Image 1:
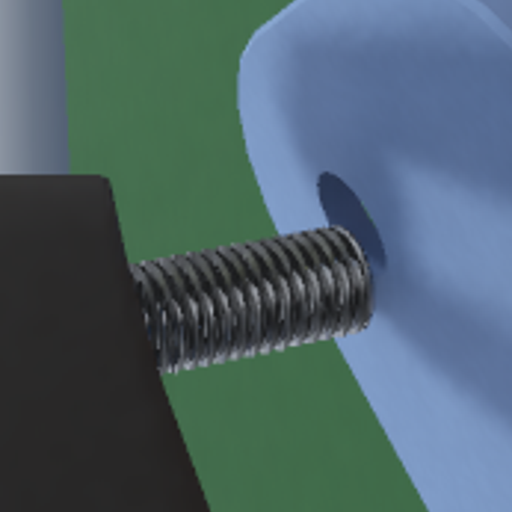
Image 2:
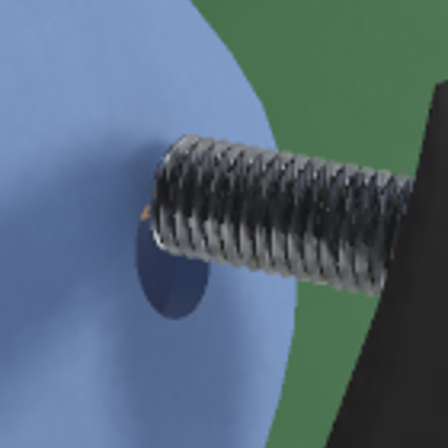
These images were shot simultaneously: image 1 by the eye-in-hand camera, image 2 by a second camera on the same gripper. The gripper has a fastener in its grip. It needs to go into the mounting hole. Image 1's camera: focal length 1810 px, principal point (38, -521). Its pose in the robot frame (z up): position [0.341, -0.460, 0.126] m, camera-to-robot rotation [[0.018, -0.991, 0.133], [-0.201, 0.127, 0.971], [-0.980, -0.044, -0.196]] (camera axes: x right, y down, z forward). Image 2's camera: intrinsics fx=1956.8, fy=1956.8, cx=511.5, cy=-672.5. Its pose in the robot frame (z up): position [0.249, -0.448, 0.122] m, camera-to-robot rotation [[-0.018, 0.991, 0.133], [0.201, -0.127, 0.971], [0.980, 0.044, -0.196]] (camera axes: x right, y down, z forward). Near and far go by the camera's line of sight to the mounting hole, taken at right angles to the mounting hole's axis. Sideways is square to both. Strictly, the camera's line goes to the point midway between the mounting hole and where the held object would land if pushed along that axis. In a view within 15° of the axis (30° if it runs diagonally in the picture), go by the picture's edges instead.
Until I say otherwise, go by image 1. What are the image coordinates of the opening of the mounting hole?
(351, 224)
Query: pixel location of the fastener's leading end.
(348, 277)
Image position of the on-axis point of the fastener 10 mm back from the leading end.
(195, 308)
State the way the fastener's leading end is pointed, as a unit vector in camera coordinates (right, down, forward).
[0.92, 0.00, 0.39]
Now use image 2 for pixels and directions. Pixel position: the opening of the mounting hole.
(173, 253)
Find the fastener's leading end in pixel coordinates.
(176, 191)
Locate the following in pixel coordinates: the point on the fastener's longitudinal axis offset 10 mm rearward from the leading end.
(341, 225)
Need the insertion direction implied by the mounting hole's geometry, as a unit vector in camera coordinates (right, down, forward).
[-0.86, 0.33, 0.39]
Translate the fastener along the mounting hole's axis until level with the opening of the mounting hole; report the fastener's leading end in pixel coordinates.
(160, 194)
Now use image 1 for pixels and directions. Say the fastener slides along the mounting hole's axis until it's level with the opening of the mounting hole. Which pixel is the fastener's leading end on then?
(363, 268)
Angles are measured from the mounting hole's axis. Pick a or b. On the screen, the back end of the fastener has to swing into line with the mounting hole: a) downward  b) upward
a
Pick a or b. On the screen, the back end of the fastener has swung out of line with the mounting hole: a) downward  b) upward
b
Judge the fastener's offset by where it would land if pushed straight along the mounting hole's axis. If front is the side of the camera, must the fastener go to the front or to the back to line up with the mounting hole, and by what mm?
To the front, 2.0 mm.
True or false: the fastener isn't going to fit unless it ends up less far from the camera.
True
